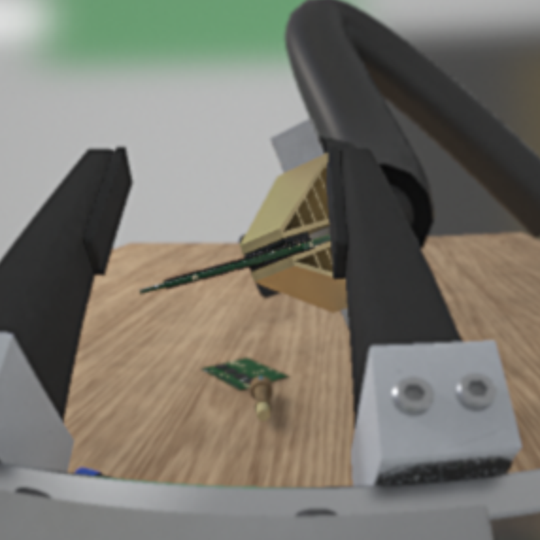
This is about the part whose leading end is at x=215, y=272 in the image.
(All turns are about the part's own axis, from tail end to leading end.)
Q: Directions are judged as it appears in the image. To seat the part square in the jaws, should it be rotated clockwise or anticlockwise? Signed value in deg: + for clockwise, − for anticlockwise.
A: -6

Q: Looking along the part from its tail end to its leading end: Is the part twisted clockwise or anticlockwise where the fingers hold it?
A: anticlockwise

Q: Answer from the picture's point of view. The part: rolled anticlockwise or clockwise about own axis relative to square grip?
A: clockwise

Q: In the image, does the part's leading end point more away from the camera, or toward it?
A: toward

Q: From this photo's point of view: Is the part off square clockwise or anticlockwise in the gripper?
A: clockwise
